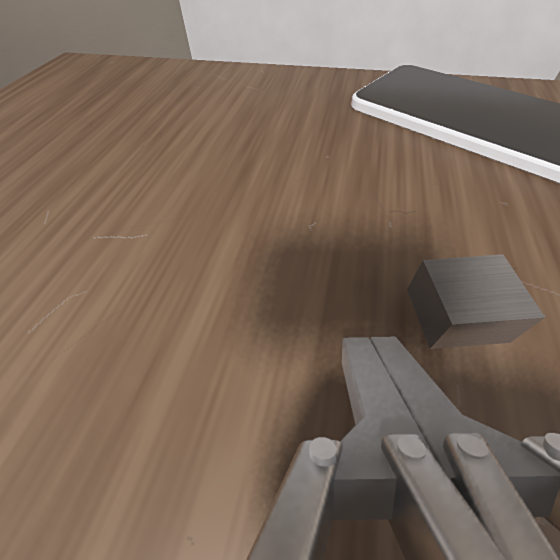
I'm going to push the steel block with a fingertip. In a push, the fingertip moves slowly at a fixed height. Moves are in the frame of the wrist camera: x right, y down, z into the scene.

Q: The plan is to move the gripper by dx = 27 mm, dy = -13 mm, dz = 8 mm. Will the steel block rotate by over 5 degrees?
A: No
